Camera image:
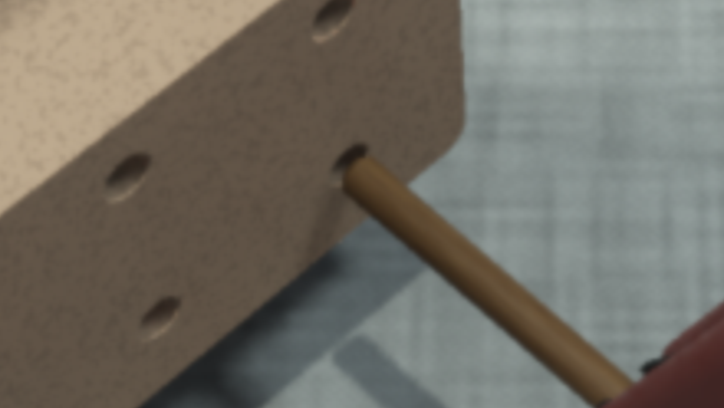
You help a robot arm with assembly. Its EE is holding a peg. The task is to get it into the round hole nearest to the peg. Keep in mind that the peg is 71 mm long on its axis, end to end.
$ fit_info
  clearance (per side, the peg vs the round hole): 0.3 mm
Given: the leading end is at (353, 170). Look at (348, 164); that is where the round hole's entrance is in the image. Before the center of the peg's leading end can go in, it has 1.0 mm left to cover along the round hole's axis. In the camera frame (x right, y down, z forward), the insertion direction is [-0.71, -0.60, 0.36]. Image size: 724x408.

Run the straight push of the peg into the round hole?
Yes. It's lined up and straight, so slide it straight in.
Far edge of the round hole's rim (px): (357, 172)
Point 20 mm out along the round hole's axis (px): (481, 279)
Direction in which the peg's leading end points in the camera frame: [-0.71, -0.60, 0.36]
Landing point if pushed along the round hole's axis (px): (347, 165)
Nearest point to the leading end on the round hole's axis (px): (355, 170)
